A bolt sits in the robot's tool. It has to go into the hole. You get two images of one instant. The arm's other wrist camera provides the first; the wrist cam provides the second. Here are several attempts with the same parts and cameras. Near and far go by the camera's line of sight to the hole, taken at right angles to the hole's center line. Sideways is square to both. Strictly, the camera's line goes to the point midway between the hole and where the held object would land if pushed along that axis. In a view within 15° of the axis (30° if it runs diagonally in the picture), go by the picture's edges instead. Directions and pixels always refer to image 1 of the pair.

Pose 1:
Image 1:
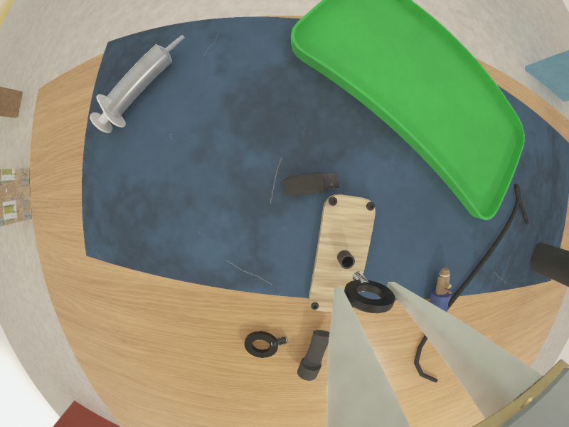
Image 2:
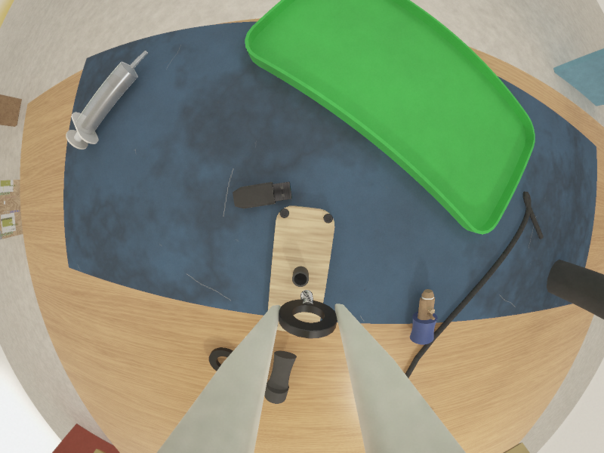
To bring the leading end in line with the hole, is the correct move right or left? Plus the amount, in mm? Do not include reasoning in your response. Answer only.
left, 4.1 mm

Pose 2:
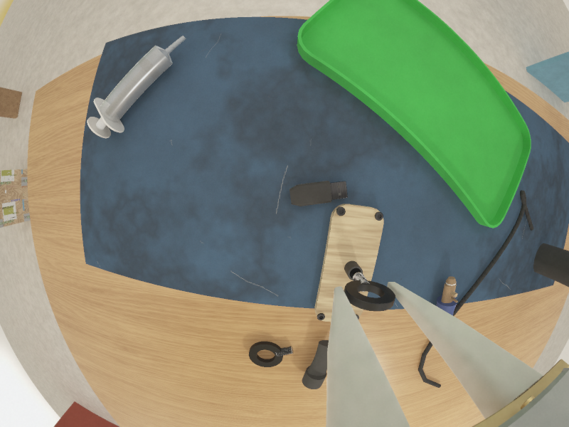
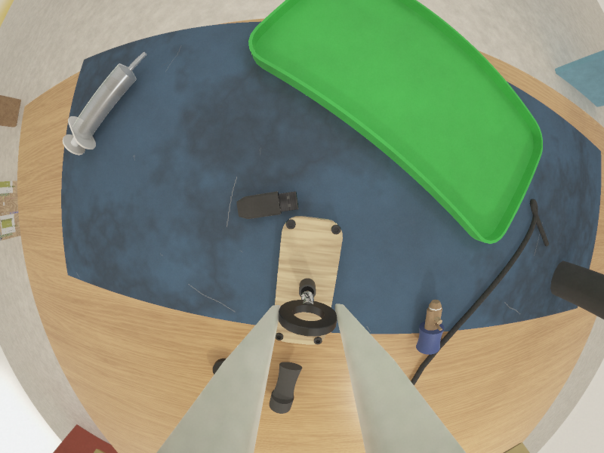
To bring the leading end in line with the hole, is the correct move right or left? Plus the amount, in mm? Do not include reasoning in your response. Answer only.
0.0 mm

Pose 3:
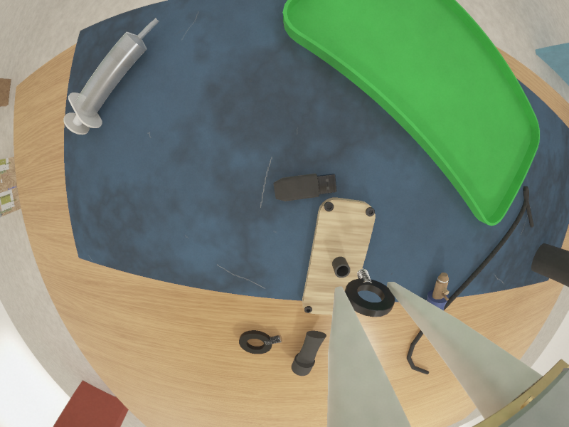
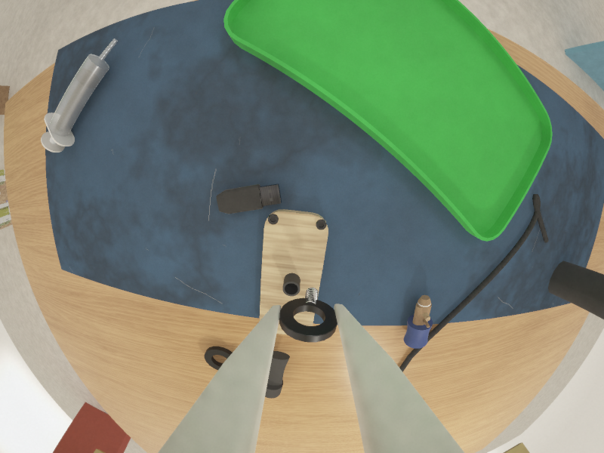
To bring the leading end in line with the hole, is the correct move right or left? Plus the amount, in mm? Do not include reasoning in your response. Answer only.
left, 11.9 mm

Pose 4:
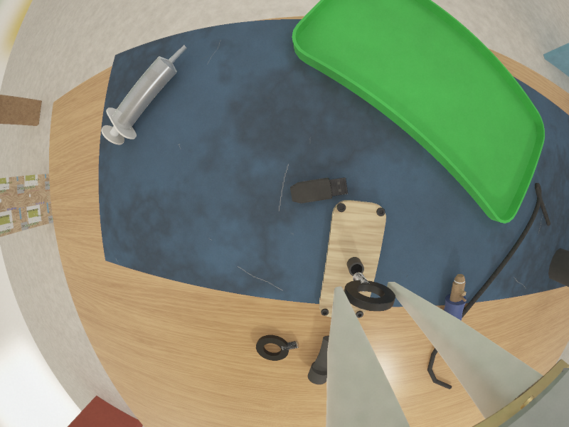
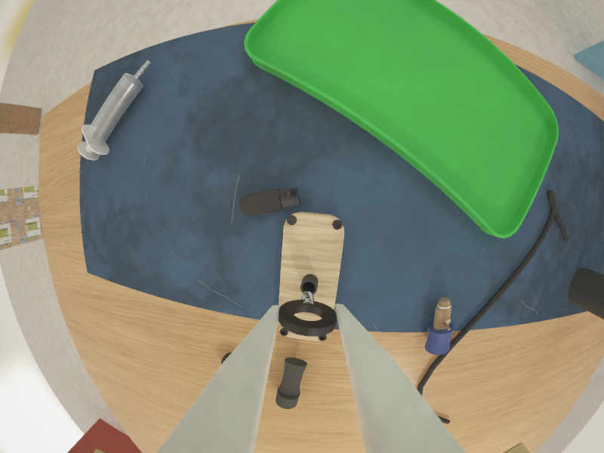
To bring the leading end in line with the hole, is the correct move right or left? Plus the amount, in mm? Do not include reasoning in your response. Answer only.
right, 1.3 mm
